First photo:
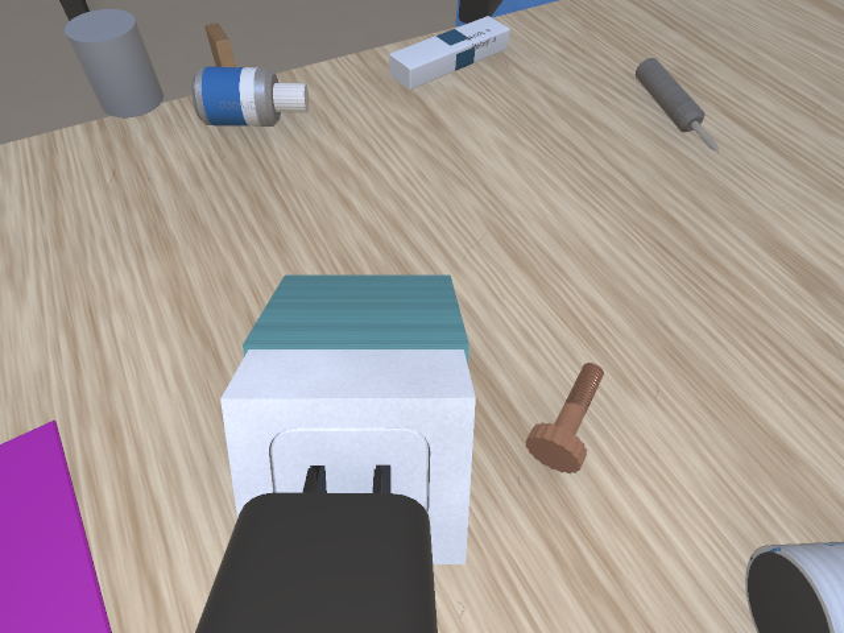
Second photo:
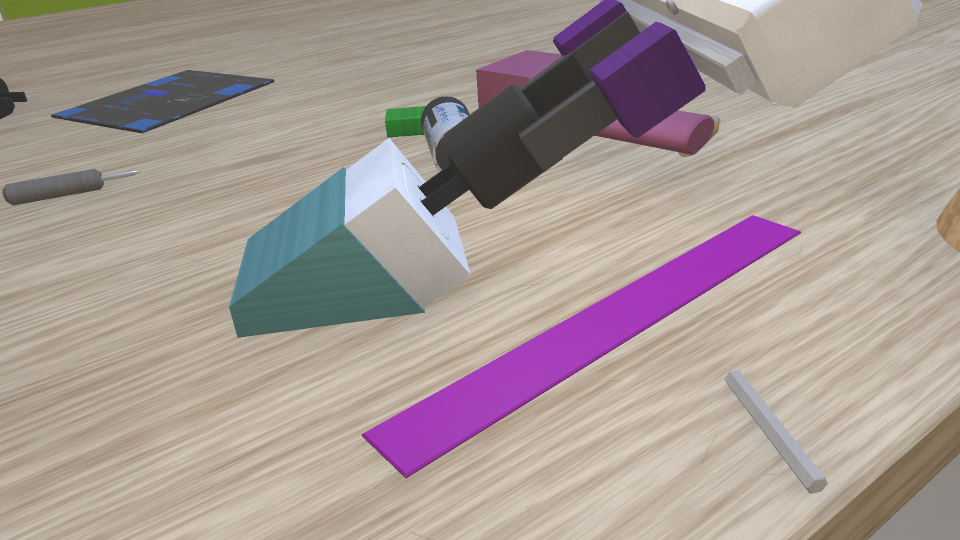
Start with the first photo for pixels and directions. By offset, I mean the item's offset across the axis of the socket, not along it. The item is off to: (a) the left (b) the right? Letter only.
a
